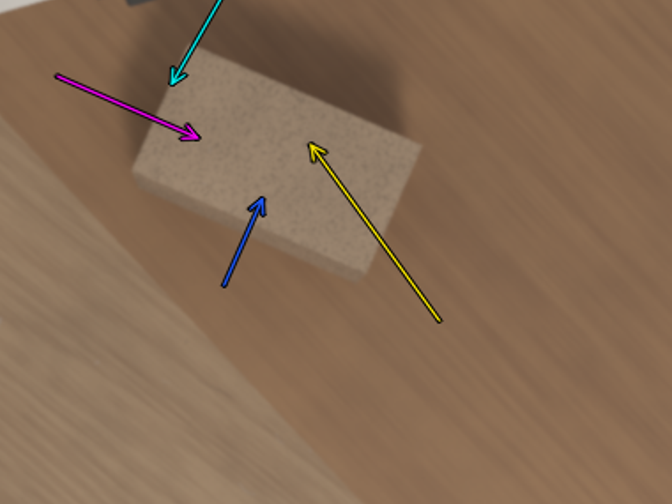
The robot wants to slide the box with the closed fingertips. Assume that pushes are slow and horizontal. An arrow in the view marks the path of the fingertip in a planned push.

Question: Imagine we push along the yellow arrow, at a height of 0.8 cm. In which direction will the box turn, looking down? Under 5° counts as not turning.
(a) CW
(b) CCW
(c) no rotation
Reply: b
